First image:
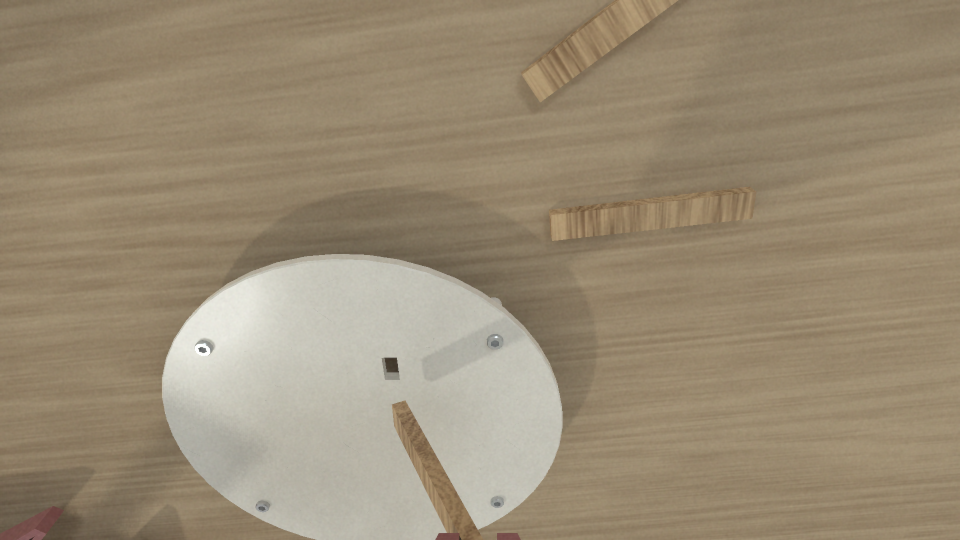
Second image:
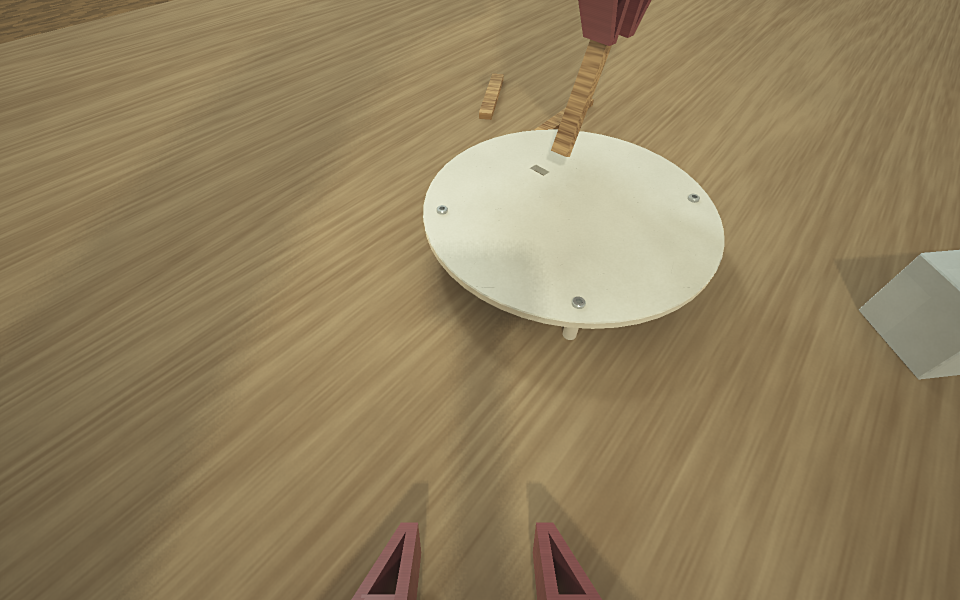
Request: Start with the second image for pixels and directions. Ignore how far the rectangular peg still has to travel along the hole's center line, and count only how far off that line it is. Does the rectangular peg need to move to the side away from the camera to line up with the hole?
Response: Yes

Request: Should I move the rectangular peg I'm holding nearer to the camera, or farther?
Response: I should move it farther.

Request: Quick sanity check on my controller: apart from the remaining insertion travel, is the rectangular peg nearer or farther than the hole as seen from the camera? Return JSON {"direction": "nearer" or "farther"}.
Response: {"direction": "nearer"}

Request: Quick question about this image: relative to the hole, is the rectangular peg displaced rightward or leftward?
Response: It's displaced rightward.

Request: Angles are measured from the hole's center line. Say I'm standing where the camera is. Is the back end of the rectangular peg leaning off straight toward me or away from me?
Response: Away

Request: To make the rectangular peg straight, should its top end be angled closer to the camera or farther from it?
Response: It should be angled closer to the camera.

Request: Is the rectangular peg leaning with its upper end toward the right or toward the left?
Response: Its upper end is leaning toward the right.

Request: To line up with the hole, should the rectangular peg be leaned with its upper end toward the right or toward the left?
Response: Its upper end should be leaned toward the left.

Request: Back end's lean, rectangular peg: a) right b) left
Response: a
